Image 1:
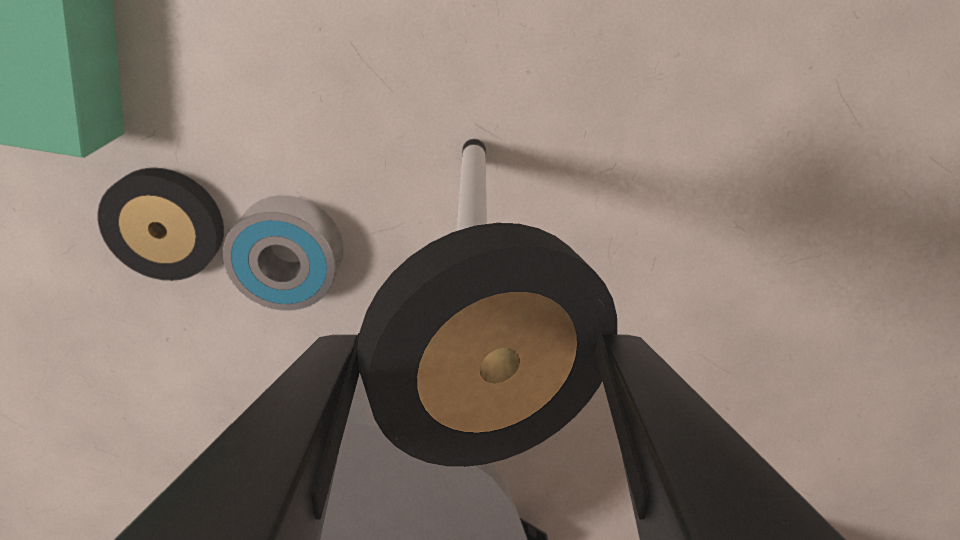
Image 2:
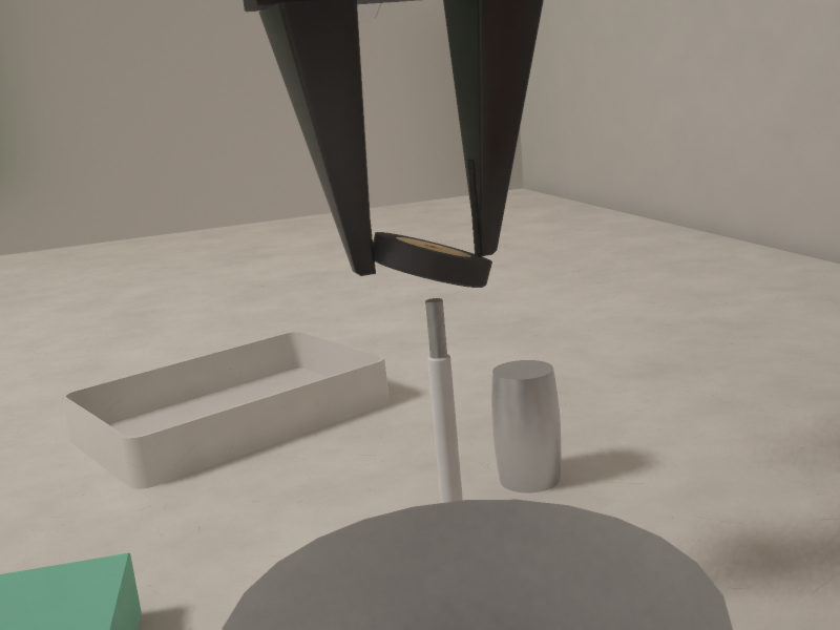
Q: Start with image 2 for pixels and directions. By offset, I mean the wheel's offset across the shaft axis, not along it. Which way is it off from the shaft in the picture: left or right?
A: Left

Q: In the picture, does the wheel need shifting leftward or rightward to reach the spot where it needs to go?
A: It needs shifting rightward.

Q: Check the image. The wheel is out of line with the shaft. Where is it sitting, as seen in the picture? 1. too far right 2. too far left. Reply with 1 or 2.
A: 2

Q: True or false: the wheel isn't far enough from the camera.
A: False

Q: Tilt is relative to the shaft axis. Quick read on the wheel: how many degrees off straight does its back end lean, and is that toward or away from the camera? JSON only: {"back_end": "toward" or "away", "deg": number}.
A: {"back_end": "away", "deg": 5}

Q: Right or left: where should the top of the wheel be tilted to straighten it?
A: left
